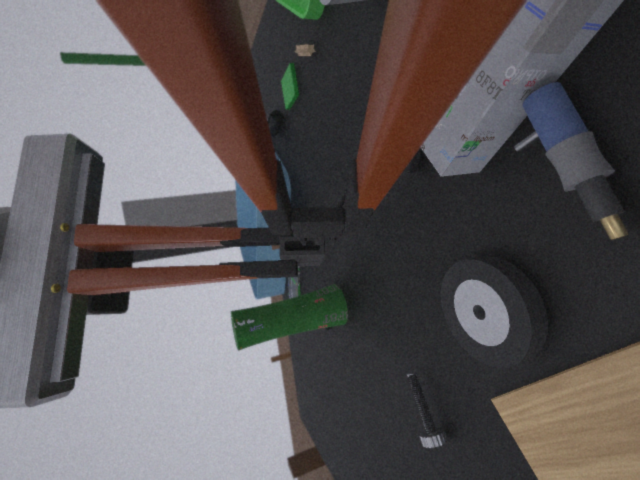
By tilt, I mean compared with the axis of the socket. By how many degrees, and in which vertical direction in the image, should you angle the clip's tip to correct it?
2° up

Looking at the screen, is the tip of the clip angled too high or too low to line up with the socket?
Too low

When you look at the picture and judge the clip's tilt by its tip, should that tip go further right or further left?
The tip should go further left.

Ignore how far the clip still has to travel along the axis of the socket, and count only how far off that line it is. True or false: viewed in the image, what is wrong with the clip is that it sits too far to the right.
True

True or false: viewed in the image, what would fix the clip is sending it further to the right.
False
